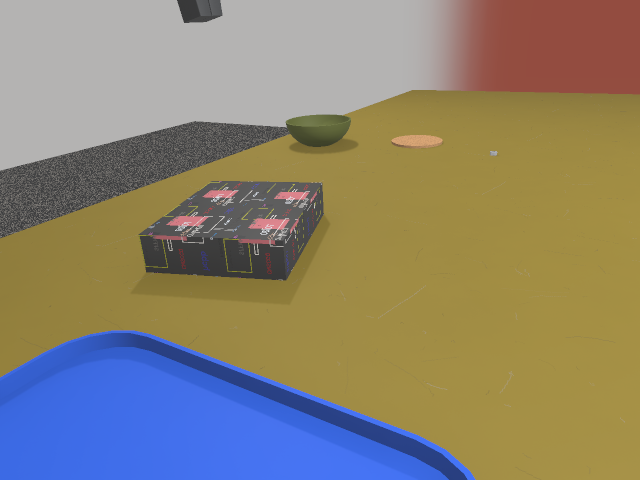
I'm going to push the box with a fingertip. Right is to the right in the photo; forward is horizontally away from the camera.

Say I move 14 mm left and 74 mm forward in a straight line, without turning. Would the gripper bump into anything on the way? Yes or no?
No
